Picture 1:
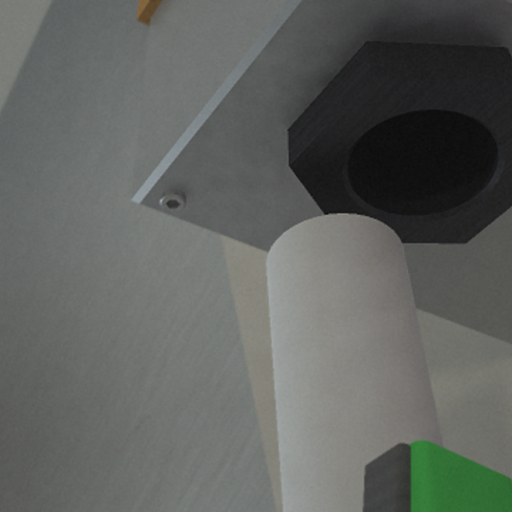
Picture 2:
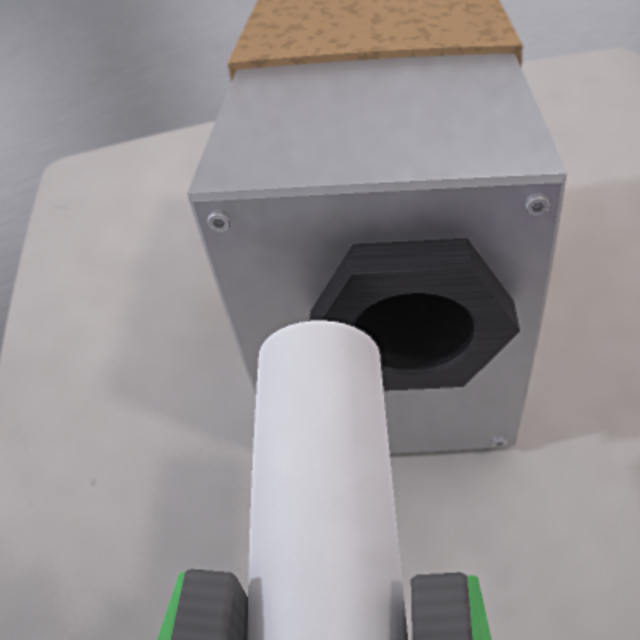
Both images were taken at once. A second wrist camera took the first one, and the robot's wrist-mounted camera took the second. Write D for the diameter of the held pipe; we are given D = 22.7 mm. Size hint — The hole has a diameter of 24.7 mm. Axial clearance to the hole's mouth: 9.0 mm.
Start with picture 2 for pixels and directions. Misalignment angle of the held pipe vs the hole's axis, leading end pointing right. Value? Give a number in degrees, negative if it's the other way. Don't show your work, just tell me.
-4

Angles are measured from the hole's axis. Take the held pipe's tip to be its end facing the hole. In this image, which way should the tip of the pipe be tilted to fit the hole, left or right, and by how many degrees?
Right, 4 degrees

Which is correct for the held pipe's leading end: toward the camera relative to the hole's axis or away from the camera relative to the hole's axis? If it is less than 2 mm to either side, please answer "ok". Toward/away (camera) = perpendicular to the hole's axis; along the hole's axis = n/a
Toward

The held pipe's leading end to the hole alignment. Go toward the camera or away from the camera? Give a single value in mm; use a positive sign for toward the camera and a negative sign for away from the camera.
-4

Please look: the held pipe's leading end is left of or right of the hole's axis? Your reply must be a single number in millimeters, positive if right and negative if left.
-18

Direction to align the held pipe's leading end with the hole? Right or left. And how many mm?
Right, 18 mm
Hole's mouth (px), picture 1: (423, 169)
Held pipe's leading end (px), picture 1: (335, 261)
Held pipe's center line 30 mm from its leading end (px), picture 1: (357, 419)
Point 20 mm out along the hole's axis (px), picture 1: (439, 267)
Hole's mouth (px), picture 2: (414, 337)
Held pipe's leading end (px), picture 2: (319, 360)
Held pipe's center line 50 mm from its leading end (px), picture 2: (326, 625)
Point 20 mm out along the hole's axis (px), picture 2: (418, 421)
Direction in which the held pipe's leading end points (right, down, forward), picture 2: [-0.07, -0.62, 0.78]
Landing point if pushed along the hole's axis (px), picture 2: (322, 324)
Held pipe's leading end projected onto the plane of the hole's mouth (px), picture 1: (332, 220)

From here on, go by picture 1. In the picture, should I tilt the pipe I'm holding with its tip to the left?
No

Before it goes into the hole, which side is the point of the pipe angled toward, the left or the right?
It's angled toward the left.

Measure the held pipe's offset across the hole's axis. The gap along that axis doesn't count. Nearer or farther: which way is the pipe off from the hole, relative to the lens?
Farther

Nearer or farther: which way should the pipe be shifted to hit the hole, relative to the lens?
Nearer
